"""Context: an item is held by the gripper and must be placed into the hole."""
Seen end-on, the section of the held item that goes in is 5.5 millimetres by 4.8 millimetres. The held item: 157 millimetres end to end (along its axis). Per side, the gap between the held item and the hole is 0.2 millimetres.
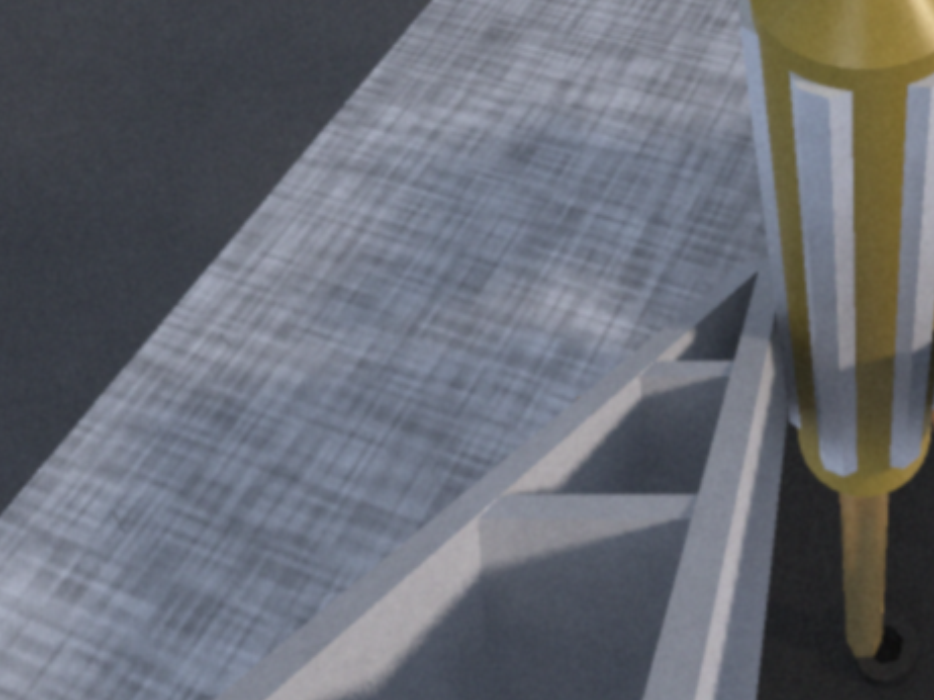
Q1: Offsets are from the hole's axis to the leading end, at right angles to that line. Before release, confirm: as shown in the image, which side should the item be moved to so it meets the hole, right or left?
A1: Right
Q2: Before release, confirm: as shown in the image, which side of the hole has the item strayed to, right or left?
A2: Left
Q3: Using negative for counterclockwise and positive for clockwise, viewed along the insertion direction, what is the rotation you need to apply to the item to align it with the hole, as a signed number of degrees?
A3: -14.8°
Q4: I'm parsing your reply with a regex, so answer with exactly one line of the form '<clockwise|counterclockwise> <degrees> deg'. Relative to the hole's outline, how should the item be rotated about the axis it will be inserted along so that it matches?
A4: counterclockwise 14.8 deg
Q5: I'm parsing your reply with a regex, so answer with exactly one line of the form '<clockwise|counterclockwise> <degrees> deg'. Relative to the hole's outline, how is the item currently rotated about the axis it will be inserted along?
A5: clockwise 14.8 deg
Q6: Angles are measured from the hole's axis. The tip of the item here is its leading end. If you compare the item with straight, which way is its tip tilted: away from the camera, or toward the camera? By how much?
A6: Away from the camera, 4.0 degrees
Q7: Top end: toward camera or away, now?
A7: toward
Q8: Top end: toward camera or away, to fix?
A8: away
